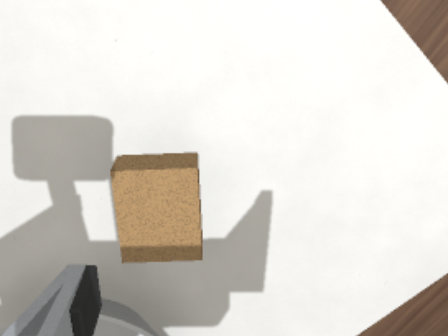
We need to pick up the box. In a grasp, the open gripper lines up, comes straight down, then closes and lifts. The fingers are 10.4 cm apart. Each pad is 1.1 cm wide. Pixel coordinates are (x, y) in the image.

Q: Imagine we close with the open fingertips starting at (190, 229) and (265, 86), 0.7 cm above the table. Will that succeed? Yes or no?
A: No
